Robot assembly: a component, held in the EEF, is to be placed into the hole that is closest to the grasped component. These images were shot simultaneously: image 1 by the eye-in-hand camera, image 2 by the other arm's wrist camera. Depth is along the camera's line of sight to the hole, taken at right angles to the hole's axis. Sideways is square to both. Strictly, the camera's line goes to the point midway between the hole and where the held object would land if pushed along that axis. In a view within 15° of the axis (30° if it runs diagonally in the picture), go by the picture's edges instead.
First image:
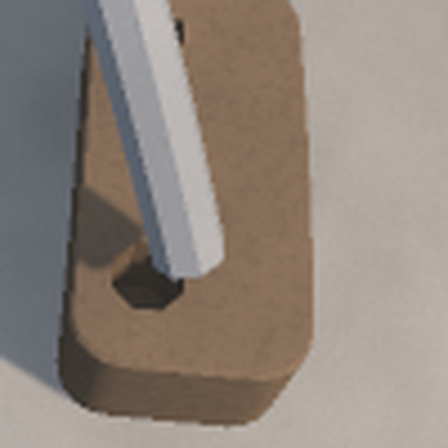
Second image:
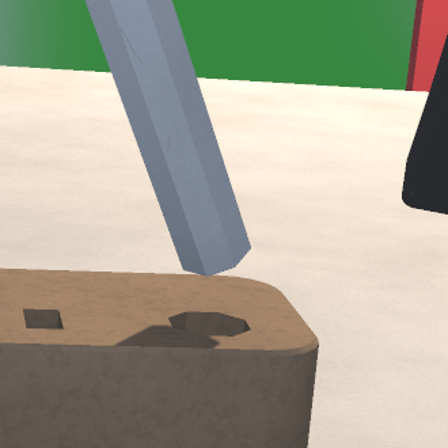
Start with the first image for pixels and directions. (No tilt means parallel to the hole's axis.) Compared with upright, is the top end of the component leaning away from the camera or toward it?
away

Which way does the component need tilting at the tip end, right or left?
Left

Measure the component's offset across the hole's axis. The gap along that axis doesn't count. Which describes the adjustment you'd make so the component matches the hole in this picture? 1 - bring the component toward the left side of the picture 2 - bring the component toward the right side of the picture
1
